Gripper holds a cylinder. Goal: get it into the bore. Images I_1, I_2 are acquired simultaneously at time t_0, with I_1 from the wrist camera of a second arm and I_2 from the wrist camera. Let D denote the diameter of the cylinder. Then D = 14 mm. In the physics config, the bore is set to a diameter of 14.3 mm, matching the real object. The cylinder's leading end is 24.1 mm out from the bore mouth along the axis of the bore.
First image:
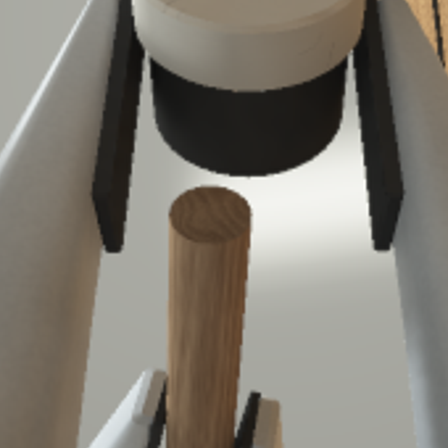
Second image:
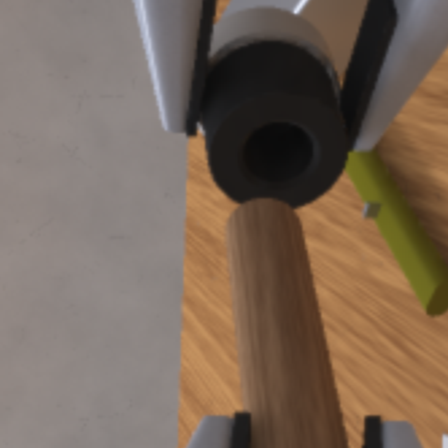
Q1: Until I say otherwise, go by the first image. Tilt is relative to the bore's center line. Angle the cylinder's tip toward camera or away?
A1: toward

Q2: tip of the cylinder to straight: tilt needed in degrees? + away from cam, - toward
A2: -7.6°

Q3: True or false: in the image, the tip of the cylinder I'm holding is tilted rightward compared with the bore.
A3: True

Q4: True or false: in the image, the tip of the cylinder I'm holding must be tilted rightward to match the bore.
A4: False

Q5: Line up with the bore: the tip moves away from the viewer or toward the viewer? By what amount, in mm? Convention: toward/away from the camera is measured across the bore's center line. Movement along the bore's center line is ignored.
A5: away, 0.7 mm
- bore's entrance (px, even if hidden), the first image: [248, 107]
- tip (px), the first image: [210, 213]
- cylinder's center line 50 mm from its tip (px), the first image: [202, 399]
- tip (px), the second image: [263, 232]
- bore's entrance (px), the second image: [279, 156]
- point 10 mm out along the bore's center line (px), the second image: [286, 189]
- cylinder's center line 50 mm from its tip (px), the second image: [295, 429]
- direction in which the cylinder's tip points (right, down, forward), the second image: [-0.15, -0.71, 0.69]
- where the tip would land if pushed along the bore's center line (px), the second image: [248, 149]
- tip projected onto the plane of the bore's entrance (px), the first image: [206, 111]
